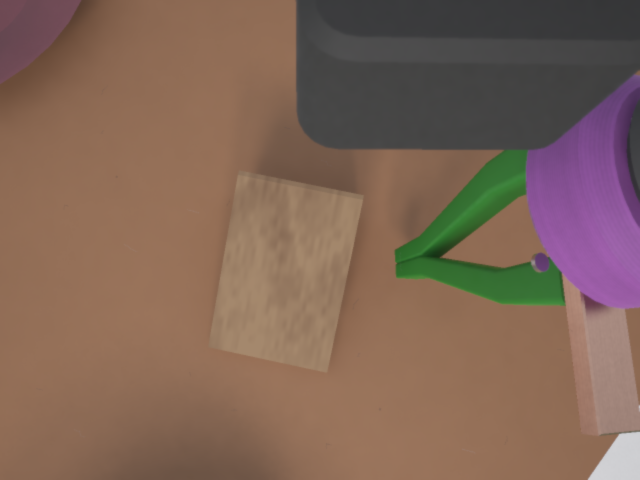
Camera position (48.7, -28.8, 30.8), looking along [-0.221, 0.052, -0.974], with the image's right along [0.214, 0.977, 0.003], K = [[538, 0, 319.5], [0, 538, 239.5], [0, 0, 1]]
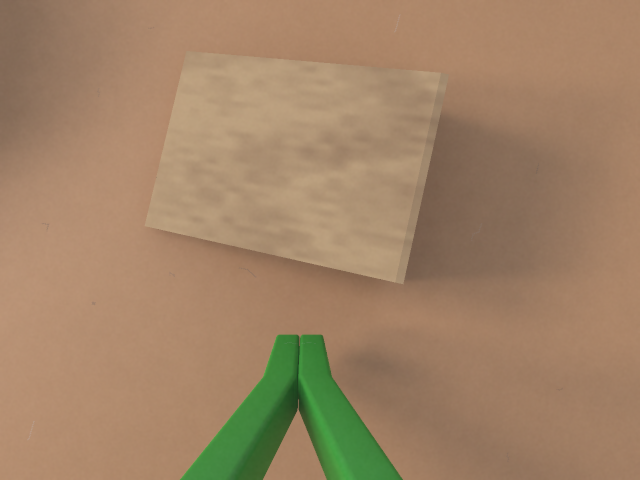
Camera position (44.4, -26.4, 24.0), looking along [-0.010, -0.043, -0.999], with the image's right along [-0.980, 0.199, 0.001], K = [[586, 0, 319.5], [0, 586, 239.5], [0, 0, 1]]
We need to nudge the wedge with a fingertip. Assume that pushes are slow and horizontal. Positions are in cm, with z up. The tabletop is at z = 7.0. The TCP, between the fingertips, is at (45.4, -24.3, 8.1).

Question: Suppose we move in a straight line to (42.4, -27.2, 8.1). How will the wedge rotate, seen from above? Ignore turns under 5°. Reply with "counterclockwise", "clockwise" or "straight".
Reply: counterclockwise

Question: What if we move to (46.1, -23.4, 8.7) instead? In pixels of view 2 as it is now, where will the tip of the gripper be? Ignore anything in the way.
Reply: (276, 393)

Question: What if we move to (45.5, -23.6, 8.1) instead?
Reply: (300, 377)

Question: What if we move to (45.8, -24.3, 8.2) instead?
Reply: (285, 356)
